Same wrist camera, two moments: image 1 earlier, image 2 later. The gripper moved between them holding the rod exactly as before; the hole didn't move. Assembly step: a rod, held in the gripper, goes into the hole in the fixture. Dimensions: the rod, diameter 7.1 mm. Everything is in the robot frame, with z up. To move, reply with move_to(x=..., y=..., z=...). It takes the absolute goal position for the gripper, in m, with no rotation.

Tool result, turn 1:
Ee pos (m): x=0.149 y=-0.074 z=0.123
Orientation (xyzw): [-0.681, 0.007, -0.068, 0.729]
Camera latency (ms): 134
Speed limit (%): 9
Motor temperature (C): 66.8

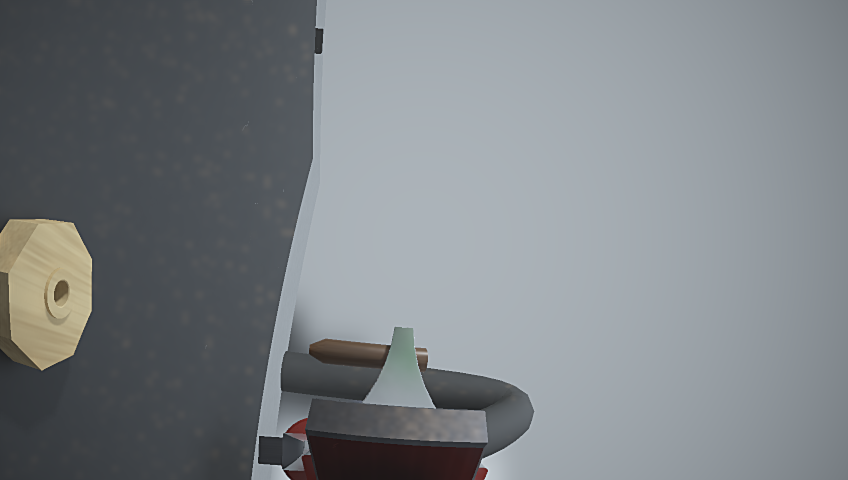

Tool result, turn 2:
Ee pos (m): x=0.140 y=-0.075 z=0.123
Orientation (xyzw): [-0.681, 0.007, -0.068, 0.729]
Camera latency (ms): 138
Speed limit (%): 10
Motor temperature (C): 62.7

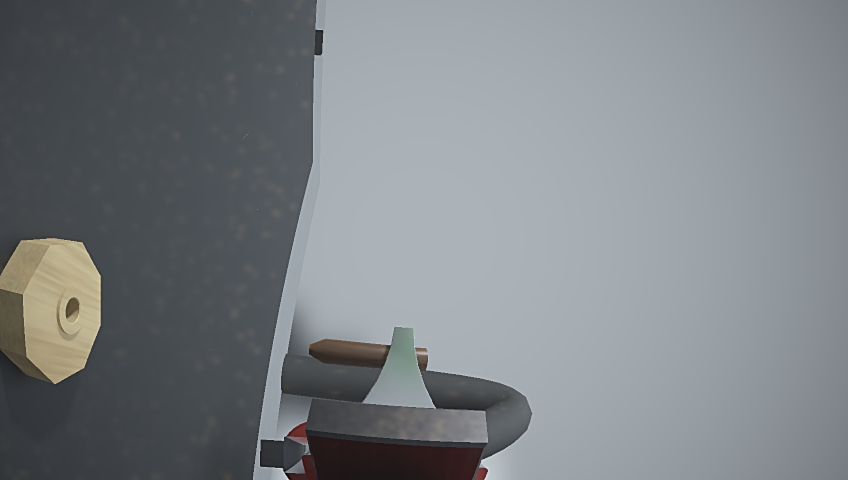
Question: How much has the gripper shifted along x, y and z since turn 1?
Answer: x=-0.009 y=-0.001 z=0.000

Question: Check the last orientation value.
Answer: [-0.681, 0.007, -0.068, 0.729]
